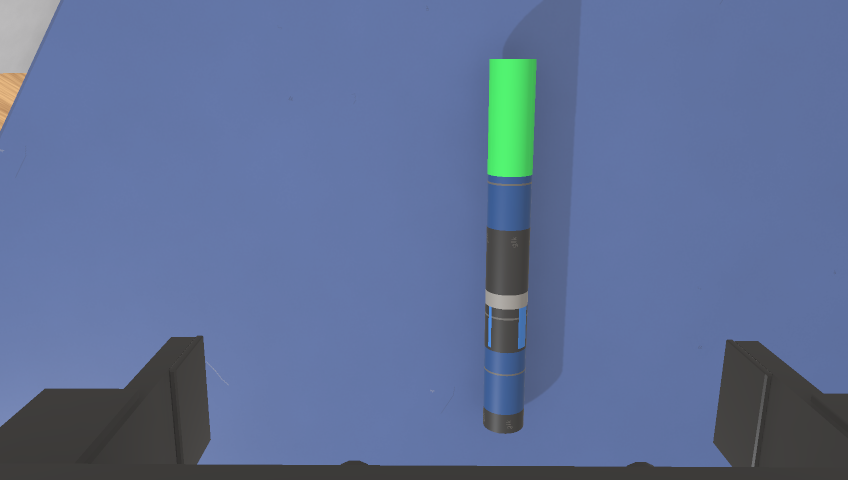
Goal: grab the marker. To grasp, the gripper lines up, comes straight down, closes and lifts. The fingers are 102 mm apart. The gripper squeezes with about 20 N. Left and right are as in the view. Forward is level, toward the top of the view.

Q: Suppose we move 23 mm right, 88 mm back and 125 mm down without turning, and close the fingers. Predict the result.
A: The fingers miss it, and close on air.

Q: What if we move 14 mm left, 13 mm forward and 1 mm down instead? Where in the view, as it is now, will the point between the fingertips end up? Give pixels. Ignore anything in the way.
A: [392, 327]

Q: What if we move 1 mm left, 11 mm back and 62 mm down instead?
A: [446, 325]

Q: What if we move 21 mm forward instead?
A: [466, 288]

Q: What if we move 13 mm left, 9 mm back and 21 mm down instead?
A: [399, 382]

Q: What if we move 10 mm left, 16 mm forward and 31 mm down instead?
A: [412, 269]

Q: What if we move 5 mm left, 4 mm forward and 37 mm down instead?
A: [434, 308]

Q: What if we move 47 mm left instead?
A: [229, 391]
